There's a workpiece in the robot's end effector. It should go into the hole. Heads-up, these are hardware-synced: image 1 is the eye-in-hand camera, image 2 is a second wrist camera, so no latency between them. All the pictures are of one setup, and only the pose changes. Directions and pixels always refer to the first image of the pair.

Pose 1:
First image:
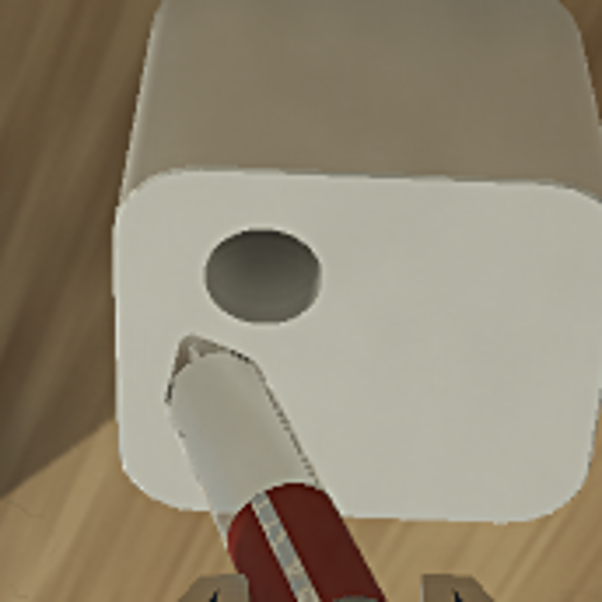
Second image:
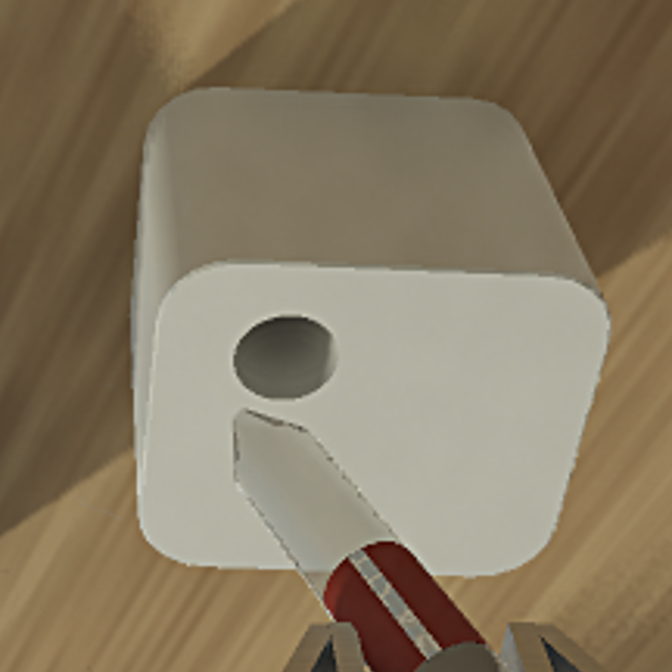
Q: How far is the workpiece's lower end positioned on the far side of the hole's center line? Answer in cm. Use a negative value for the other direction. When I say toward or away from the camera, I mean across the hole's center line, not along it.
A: -0.2
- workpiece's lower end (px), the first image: (190, 345)
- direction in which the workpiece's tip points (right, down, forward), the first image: [-0.33, -0.48, 0.81]
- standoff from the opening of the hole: 1.4 cm

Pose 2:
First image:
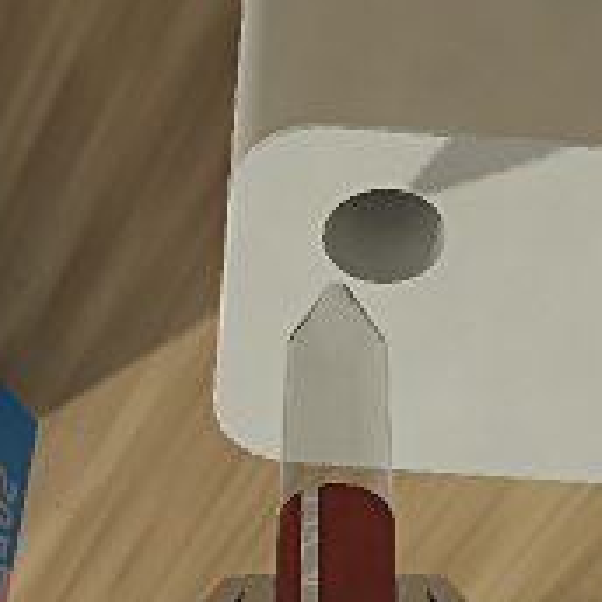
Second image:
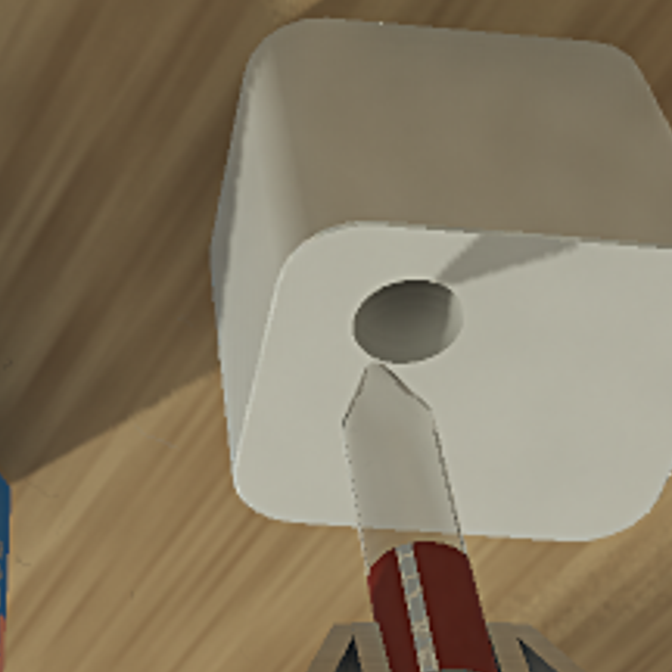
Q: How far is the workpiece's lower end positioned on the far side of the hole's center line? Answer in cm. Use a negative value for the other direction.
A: 0.0
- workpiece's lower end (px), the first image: (337, 290)
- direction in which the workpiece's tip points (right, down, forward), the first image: [0.00, -0.64, 0.77]
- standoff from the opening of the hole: 0.8 cm
